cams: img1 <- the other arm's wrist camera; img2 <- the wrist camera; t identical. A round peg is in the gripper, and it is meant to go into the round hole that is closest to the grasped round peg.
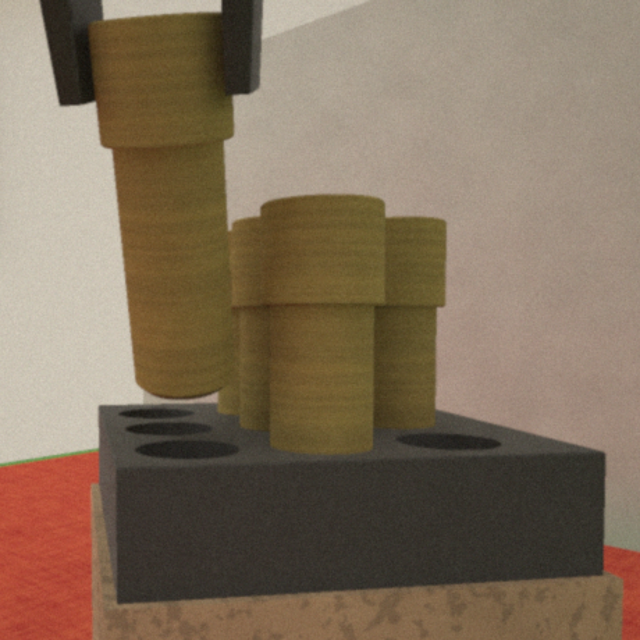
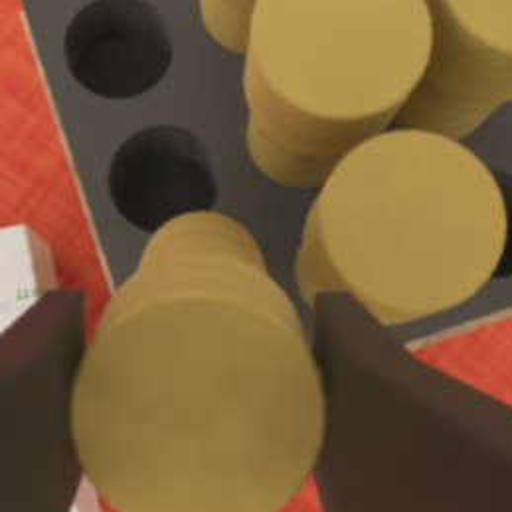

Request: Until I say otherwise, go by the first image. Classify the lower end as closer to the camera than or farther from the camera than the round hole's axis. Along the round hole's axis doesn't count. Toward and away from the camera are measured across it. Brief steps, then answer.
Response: Lower end at (185, 382), round hole at (187, 449)
Gap along the axis ≈ 14.8 mm
Pushed straight in, it lands at (185, 442)
Its miss has a component of 6.2 px farther from the camera
Scale that way ≈ 0.74 px/mm
Offset = 6.2 / 0.74 = 8.4 mm
Answer: Farther

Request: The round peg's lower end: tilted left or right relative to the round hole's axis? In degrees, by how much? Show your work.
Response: Lower end at (185, 382)
50 mm back along its center line: (169, 172)
If it were straight, that would be at (184, 173)
The difference has a component of 13.9 px left
At about 4.39 px/mm, that's 13.9 / 4.39 = 3.2 mm
Its top leans asin(3.2 / 50) = 4° that way, so its lower end points right
Answer: 4 degrees right

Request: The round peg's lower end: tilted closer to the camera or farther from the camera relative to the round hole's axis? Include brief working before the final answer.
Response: If it were straight, the round peg would be seen about 85° from end-on
It's seen about 66° from end-on
Its top leans 85 - 66 = 19° closer to the camera, so its lower end points farther from the camera
Answer: Farther
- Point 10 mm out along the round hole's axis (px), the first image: (187, 406)
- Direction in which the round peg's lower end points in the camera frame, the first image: [0.07, 0.93, 0.37]
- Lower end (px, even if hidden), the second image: (202, 270)
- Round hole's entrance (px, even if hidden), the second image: (211, 317)
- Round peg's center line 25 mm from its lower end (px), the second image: (201, 300)
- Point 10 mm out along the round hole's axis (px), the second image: (211, 313)
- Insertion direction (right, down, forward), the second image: [-0.02, 0.14, 0.99]
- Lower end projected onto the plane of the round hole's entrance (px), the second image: (202, 279)
